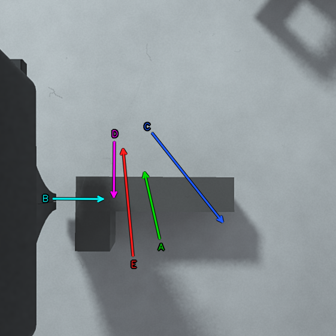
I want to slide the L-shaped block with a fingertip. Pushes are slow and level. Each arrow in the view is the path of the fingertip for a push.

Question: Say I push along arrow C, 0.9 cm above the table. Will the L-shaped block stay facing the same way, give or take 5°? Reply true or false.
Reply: false
